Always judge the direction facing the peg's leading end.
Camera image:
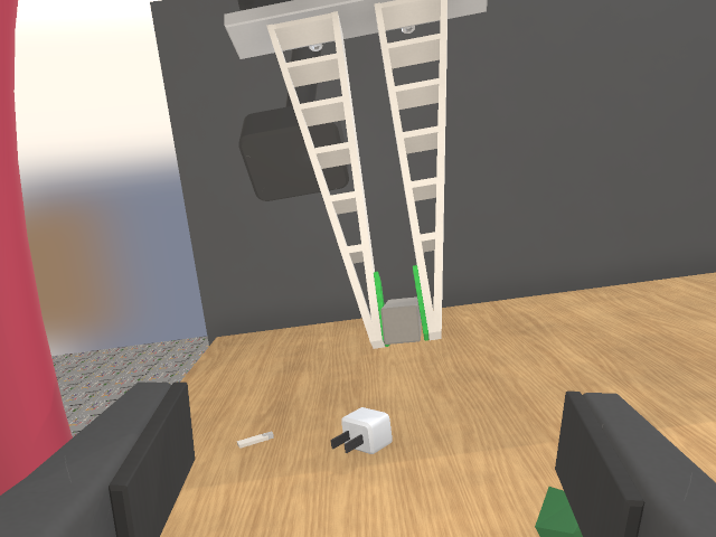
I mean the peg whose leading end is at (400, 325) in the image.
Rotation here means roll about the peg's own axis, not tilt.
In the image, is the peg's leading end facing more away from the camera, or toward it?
toward
